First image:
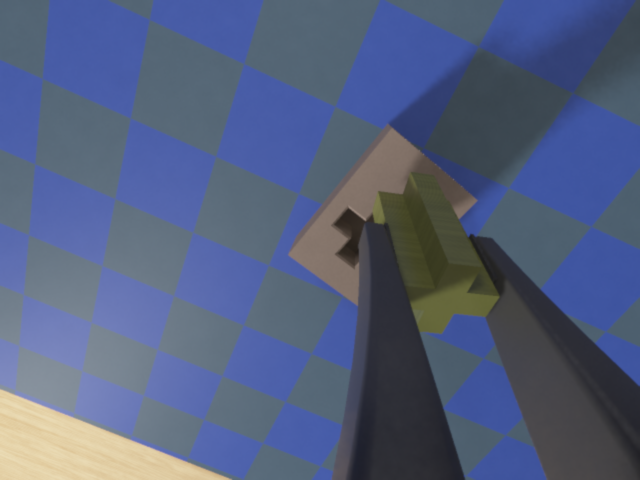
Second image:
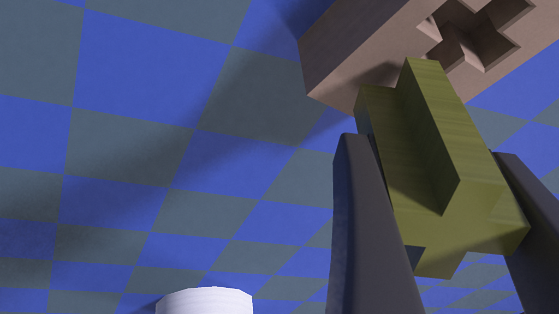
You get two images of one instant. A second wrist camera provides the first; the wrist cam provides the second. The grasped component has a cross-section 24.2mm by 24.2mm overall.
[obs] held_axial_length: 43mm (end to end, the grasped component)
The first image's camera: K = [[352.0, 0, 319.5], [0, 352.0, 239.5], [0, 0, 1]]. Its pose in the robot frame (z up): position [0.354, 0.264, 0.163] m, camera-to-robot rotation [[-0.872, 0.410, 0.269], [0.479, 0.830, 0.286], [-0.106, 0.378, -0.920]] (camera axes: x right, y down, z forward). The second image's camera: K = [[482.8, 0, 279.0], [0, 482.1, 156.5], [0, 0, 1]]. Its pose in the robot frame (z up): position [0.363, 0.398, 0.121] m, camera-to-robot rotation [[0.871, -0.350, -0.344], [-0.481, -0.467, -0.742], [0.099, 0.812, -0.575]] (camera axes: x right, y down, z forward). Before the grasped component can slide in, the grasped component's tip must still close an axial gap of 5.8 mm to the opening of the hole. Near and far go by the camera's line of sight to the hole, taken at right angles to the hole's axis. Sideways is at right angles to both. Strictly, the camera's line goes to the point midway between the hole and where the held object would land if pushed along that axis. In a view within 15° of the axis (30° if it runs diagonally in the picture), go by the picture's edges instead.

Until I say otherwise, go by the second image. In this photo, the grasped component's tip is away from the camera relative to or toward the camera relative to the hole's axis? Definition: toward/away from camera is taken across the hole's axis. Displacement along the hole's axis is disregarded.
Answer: Away

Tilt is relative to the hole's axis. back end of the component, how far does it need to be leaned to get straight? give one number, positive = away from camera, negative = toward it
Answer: +17°

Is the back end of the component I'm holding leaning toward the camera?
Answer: Yes.

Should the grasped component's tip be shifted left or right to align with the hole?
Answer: Right

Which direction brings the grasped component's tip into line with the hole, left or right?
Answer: Right

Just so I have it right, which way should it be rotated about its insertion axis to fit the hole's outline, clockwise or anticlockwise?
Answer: Clockwise

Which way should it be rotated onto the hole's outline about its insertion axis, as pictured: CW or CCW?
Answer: CW
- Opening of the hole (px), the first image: [367, 237]
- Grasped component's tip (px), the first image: [410, 205]
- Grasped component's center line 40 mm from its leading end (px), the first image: [442, 294]
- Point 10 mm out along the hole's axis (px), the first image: [368, 248]
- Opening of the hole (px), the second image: [470, 37]
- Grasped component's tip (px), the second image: [405, 103]
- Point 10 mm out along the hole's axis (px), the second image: [485, 68]
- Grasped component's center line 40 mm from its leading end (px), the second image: [451, 224]
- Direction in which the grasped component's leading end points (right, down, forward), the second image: [0.00, -0.62, 0.78]
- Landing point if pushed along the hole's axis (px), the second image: [399, 86]
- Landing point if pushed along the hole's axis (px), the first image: [408, 200]

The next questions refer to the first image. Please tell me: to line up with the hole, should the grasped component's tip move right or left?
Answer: Left
